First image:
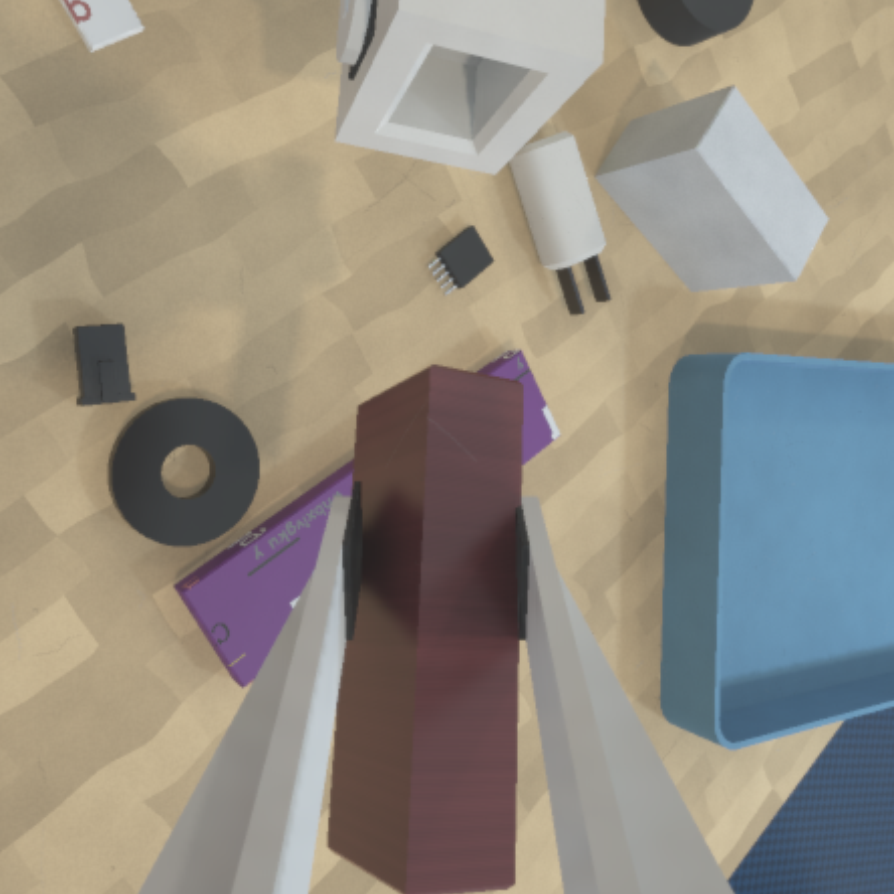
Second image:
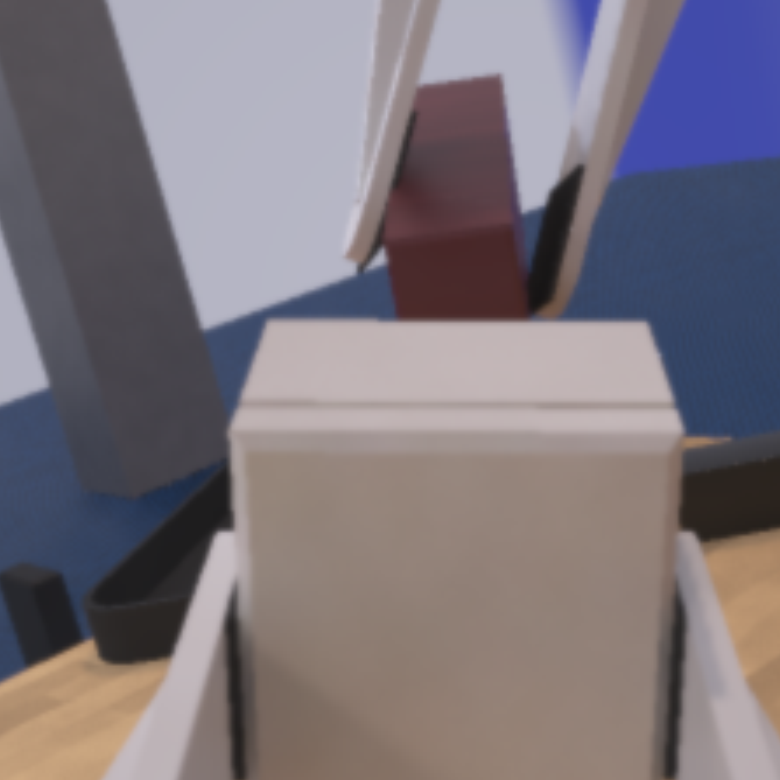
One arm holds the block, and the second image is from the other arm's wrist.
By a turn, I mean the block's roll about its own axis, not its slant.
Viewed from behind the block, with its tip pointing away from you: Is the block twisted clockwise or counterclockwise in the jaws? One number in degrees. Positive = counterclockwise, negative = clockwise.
-27

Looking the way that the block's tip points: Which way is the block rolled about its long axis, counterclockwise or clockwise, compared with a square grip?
Clockwise
